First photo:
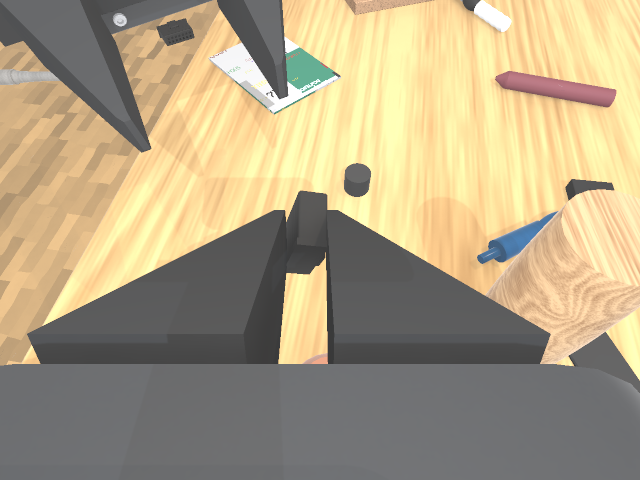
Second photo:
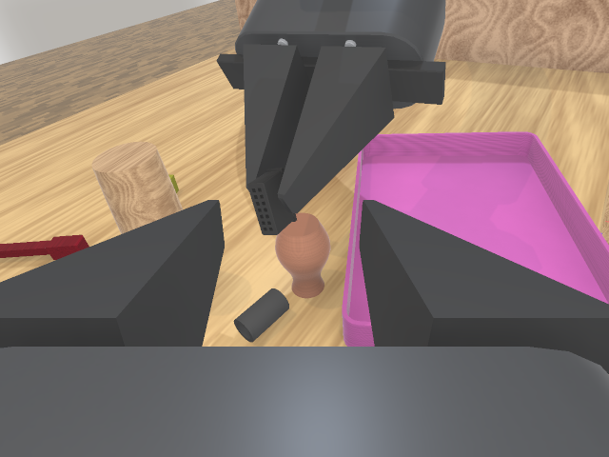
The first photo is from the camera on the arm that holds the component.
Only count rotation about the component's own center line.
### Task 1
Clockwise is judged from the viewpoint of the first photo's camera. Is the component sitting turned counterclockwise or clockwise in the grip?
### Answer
Clockwise
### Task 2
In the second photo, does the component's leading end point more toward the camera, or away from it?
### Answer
Toward
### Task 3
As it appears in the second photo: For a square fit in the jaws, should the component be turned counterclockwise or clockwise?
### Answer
Clockwise
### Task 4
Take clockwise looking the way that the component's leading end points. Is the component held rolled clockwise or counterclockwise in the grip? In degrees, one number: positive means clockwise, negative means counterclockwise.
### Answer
+14
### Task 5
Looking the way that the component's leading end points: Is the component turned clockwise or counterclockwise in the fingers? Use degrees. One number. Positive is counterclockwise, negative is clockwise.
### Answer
-14
